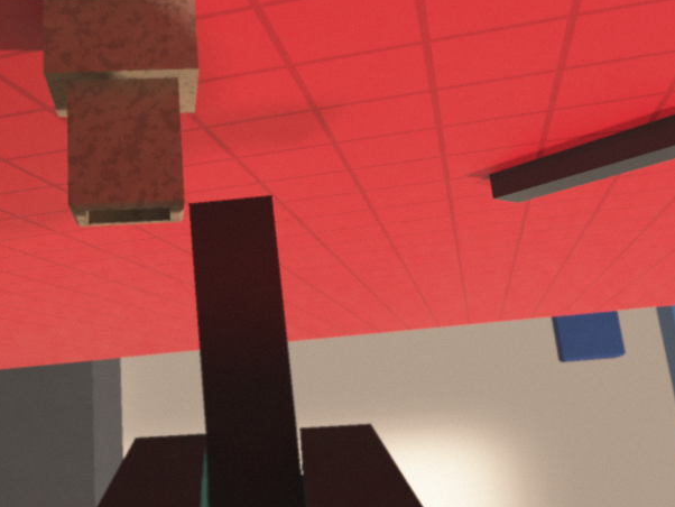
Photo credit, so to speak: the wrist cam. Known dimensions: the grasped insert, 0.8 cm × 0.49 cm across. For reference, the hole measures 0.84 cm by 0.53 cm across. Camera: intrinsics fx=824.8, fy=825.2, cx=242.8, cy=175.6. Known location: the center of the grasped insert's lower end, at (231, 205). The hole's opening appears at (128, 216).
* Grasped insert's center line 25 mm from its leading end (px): (256, 476)
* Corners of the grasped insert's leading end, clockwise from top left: (188, 203), (272, 194), (272, 208), (193, 215)
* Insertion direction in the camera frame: [-0.07, -0.96, 0.28]
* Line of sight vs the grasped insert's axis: 75°
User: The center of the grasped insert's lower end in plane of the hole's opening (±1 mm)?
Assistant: Yes
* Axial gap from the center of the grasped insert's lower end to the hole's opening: 0.3 mm
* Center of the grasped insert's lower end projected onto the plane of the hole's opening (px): (231, 203)
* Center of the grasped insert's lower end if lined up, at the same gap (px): (128, 218)
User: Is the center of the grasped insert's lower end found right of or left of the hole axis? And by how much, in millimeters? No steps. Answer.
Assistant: Right, 10.2 mm
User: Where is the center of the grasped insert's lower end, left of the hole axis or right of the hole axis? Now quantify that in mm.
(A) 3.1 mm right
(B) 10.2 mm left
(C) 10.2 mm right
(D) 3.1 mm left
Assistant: C
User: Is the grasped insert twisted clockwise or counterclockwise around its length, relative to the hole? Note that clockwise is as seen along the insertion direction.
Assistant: Counterclockwise
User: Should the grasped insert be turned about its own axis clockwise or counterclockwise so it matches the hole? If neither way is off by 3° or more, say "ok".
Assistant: Clockwise
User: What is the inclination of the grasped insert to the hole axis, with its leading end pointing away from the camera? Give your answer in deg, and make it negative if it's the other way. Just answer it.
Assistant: +1
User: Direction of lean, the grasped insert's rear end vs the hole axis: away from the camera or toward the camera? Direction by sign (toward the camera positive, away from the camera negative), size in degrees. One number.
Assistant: +1
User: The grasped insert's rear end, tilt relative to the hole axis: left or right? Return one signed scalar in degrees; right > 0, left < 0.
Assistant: +1
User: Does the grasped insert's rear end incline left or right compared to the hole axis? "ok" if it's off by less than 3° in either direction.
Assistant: ok
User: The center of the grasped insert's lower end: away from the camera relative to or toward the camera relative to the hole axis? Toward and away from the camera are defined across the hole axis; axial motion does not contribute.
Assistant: Toward
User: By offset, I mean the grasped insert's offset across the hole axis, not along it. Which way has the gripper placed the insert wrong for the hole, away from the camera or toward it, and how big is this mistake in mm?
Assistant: Toward the camera, 3.1 mm.
